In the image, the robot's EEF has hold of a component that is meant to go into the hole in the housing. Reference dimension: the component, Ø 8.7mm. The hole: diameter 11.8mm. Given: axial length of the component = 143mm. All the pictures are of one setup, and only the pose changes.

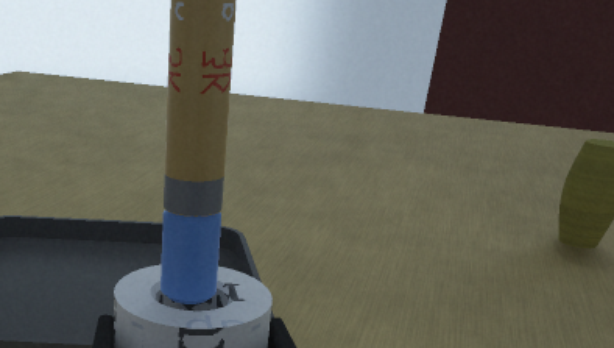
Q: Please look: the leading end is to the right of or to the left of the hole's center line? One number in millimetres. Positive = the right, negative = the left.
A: -0.7
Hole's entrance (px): [192, 292]

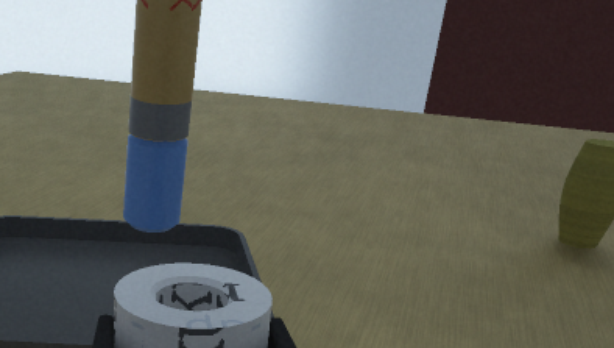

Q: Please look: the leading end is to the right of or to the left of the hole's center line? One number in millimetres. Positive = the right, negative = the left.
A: -6.9
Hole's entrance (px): [192, 292]

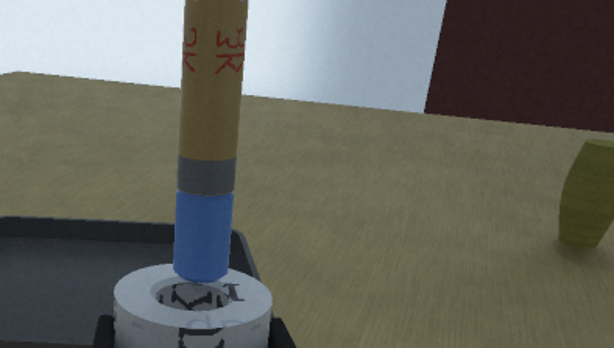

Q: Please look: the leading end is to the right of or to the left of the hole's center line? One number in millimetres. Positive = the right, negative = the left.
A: 1.1
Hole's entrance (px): [192, 292]

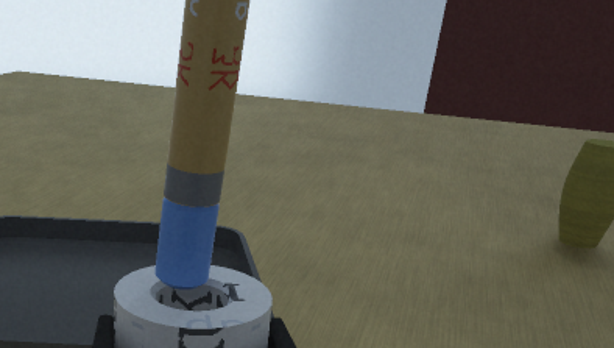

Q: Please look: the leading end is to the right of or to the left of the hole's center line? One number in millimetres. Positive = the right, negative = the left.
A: -2.0
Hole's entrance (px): [192, 292]
